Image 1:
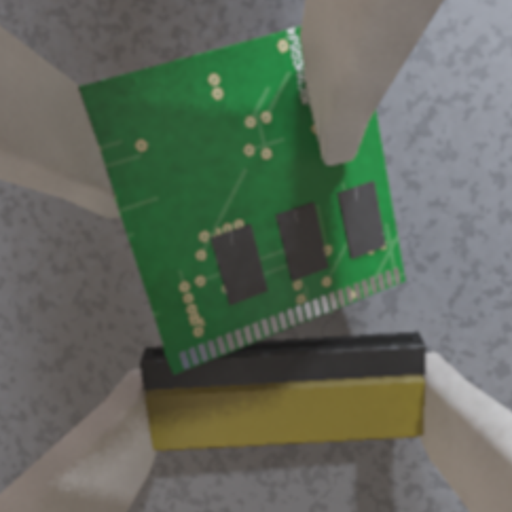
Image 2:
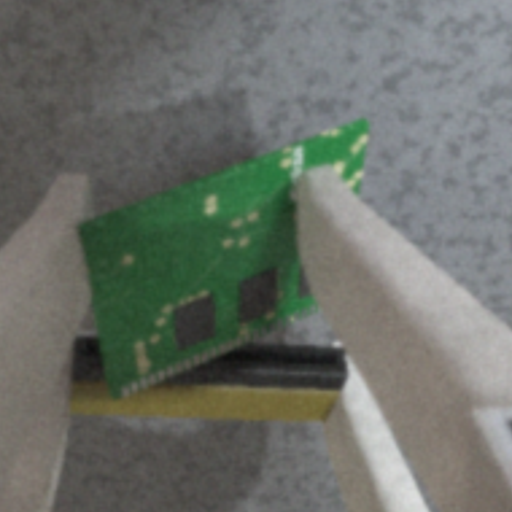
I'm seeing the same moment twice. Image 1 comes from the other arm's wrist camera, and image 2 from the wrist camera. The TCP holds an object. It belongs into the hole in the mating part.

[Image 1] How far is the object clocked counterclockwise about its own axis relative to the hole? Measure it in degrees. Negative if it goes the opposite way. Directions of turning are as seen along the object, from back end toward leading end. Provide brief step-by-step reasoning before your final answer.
Across its leading end, its midline runs from (176, 372) to (401, 282)
Matched to the hole, that would run from (172, 351) to (420, 297)
So it's rolled about 23° counterclockwise
Final answer: 23
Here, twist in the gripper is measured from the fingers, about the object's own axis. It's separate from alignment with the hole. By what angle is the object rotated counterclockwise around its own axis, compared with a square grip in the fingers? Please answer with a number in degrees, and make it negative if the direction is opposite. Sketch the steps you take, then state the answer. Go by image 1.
Across its leading end, its midline runs from (176, 372) to (401, 282)
Square in the fingers, that would run from (172, 351) to (420, 297)
So it's rolled about 23° counterclockwise
Final answer: 23
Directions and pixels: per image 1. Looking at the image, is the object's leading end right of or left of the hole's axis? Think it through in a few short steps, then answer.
Leading end at (294, 324), hole at (281, 345)
Gap along the axis ≈ 5.2 mm
Pushed straight in, it lands at (295, 346)
Its miss has a component of 13.8 px right
Scale that way ≈ 4.66 px/mm
Offset = 13.8 / 4.66 = 3.0 mm
Final answer: right
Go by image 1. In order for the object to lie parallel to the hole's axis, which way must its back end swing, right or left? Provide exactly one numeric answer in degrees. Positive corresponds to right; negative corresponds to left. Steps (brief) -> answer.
Leading end at (294, 324)
50 mm back along its center line: (234, 82)
If it were straight, that would be at (282, 74)
The difference has a component of 47.8 px left
At about 5.48 px/mm, that's 47.8 / 5.48 = 8.7 mm
Its back end leans asin(8.7 / 50) = 10° that way, so its leading end points right
Final answer: 10
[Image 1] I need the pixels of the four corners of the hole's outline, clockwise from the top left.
(153, 350), (410, 335), (413, 340), (151, 355)
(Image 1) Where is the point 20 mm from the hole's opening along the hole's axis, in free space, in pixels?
(276, 257)
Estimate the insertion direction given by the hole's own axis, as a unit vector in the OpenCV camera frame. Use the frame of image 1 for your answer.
[0.06, 0.91, 0.40]
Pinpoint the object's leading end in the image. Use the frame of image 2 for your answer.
(231, 346)
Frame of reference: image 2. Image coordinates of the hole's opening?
(213, 354)
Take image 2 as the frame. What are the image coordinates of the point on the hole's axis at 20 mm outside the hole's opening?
(228, 303)
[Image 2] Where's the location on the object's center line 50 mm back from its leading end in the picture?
(229, 194)
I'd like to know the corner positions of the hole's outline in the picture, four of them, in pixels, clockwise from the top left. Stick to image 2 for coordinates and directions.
(85, 344), (336, 354), (338, 365), (85, 354)
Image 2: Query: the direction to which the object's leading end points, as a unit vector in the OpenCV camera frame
[0.04, 0.72, 0.69]
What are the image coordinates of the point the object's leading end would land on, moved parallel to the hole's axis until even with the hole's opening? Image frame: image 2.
(227, 359)
